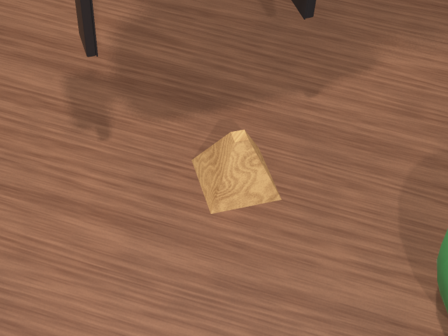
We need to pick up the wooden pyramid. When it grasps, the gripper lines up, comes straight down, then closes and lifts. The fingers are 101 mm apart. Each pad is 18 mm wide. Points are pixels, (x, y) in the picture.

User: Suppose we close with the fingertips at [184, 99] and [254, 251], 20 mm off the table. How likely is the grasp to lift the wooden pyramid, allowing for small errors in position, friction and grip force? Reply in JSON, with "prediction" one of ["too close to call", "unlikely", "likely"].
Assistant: {"prediction": "too close to call"}
